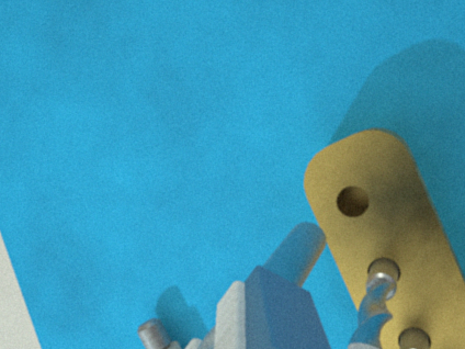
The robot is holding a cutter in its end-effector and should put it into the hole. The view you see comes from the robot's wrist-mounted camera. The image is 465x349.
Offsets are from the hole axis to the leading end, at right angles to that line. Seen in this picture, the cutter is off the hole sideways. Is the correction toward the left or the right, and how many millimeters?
Toward the right, 5 mm
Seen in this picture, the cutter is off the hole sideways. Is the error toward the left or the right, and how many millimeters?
Toward the left, 5 mm
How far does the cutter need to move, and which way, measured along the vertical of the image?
1 mm toward the top
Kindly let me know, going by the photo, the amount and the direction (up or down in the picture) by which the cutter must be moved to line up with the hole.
Up, 1 mm
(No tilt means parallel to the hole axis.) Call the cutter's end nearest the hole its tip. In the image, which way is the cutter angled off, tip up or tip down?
Tip up
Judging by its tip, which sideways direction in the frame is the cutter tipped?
Right
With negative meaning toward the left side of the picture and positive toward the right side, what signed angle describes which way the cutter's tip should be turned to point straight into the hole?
-3°
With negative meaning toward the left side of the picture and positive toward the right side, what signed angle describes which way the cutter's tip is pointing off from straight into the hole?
+3°
